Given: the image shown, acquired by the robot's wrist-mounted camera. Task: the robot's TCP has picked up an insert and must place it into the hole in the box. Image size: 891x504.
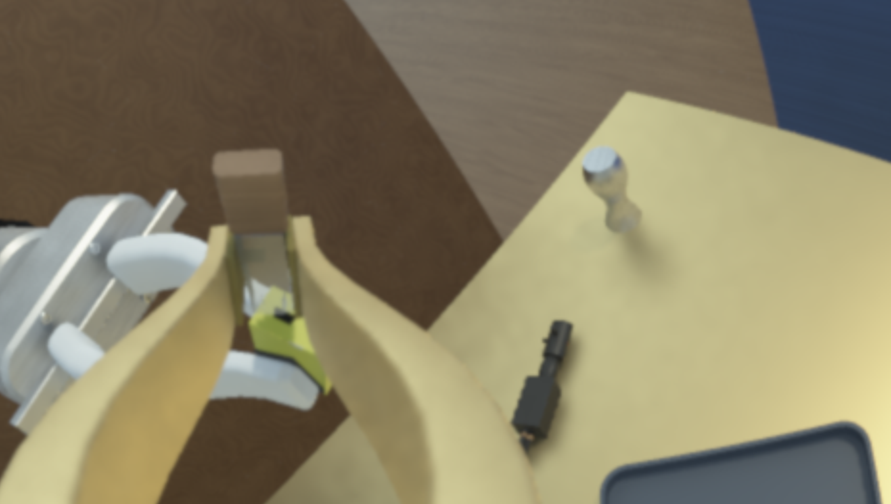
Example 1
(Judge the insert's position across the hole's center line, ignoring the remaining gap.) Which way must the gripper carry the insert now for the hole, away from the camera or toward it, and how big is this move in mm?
Toward the camera, 1 mm.

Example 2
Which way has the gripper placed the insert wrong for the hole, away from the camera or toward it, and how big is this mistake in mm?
Away from the camera, 1 mm.

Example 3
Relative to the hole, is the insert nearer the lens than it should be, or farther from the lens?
Farther

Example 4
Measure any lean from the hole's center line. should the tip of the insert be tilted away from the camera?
no

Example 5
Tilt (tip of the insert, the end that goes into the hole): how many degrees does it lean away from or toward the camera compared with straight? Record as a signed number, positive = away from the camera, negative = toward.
2°

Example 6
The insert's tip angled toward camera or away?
away

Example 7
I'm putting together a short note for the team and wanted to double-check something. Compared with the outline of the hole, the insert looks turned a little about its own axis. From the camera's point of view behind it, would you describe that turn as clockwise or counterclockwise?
Counterclockwise

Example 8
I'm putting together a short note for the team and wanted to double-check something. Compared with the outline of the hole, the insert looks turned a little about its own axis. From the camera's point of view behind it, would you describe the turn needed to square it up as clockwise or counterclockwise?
Clockwise

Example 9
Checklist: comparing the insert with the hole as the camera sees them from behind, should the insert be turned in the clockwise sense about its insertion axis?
Yes

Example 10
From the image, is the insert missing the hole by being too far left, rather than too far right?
Yes

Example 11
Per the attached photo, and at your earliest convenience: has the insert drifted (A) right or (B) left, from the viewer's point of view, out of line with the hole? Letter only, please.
B

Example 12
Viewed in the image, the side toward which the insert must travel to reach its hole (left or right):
Right
